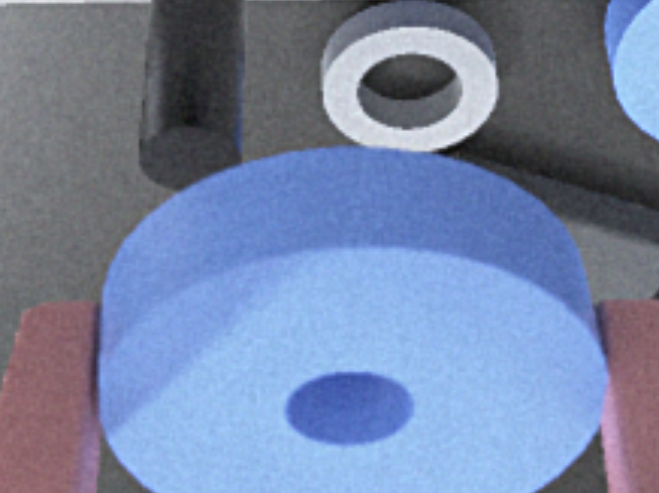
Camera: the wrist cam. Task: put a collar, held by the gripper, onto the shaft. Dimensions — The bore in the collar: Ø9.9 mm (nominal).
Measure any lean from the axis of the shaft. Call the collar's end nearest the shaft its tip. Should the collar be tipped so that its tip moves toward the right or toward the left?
Its tip should move toward the right.

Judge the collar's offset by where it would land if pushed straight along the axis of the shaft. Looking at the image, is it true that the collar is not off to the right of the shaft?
No

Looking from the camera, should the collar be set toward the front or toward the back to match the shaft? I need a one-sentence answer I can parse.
It should be set toward the back.

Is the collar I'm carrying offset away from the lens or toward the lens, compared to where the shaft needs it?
It's offset toward the lens.

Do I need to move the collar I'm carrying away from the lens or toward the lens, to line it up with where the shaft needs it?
I need to move it away from the lens.

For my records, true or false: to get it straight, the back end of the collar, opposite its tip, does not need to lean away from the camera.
False

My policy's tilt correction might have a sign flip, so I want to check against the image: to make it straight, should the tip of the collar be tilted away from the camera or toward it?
The tip should be tilted toward the camera.
